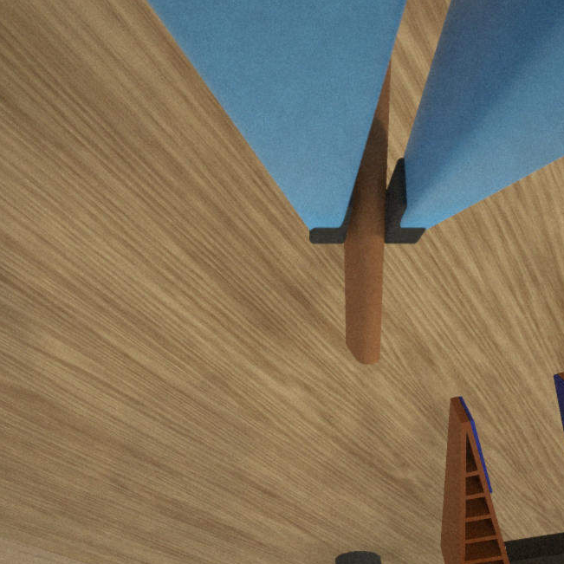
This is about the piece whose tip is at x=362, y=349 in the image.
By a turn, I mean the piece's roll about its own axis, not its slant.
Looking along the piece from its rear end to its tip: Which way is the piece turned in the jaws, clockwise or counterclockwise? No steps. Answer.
Counterclockwise
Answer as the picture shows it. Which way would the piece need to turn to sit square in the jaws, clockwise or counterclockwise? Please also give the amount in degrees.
17.6° clockwise
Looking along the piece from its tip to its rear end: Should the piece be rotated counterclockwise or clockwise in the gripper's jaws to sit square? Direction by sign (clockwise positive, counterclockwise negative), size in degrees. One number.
-17.6
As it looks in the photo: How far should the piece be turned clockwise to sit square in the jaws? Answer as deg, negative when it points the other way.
+17.6
